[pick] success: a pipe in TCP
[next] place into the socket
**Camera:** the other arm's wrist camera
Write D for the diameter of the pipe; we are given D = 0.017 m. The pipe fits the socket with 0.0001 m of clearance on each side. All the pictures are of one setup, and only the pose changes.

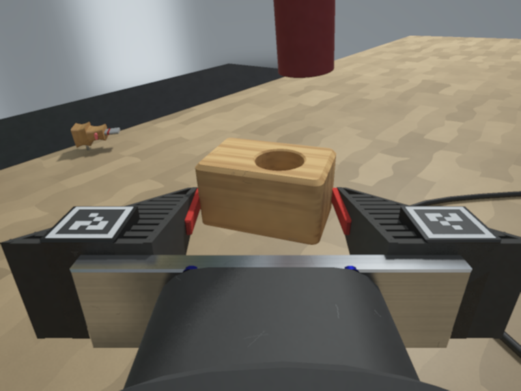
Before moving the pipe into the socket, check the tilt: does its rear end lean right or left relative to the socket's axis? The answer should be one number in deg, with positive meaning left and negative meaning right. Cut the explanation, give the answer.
+4

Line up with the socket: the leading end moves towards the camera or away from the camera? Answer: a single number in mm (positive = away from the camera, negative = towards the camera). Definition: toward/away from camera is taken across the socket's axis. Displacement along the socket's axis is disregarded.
-1.4

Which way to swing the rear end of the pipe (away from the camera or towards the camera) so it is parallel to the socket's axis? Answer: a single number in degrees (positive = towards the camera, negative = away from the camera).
-4

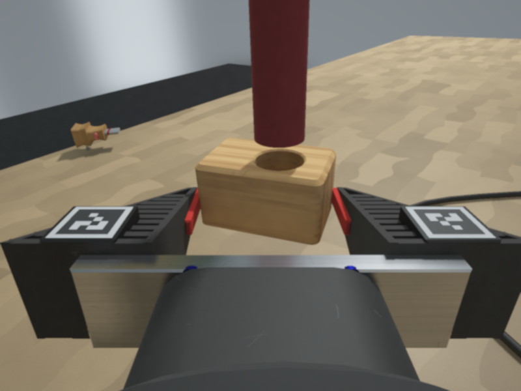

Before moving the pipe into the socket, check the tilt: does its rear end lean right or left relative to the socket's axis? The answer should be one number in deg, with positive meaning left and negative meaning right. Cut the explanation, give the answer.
0

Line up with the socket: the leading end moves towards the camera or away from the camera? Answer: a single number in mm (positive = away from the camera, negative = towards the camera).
0.0

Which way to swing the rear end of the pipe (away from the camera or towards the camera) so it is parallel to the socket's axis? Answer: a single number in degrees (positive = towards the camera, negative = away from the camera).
0

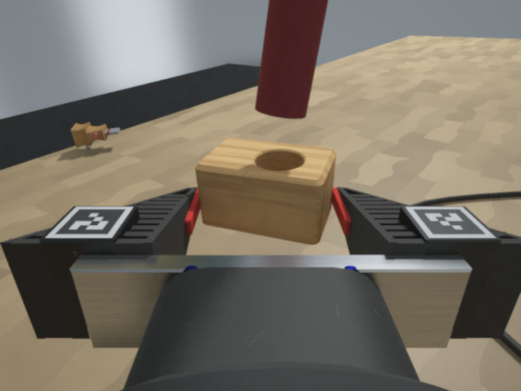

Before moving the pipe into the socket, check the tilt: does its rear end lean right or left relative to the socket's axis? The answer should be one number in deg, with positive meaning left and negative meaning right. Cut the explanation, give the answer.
-9

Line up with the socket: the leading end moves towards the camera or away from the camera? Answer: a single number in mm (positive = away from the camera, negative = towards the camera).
-2.1

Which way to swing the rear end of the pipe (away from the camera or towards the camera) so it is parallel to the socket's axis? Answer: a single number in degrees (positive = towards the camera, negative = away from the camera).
+6

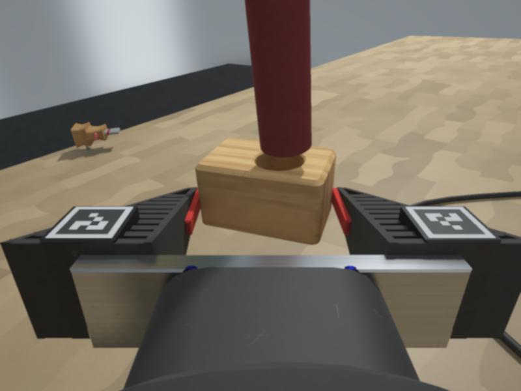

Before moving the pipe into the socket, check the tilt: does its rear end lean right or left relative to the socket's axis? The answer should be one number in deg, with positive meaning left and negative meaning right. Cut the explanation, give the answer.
+3

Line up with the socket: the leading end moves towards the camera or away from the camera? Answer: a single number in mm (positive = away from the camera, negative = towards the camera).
+3.2

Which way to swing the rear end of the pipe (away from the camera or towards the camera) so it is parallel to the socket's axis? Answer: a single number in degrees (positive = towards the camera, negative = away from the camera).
-5
